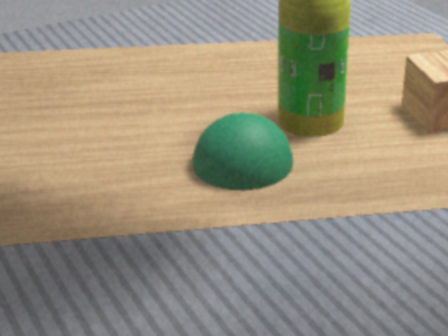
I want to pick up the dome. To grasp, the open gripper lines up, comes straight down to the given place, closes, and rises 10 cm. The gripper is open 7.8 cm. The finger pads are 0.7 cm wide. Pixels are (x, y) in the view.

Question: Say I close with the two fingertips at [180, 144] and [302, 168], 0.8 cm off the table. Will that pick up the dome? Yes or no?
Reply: Yes
